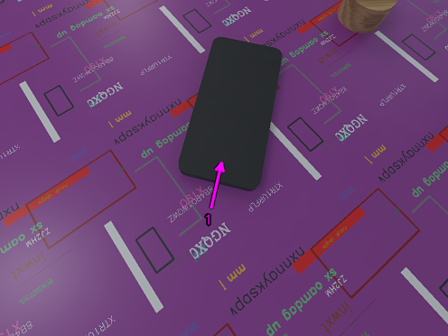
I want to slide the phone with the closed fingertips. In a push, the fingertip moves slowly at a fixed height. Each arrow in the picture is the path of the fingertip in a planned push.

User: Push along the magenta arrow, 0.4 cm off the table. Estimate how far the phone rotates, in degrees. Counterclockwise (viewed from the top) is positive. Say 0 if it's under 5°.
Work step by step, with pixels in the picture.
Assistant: The push goes from (211, 207) to (221, 163).
In the picture, it goes mostly up.
The center of mass is at (233, 106).
The push's line passes through the center of mass.
Pushing up, through the center of mass, slides it with almost no turn.
Answer: 0
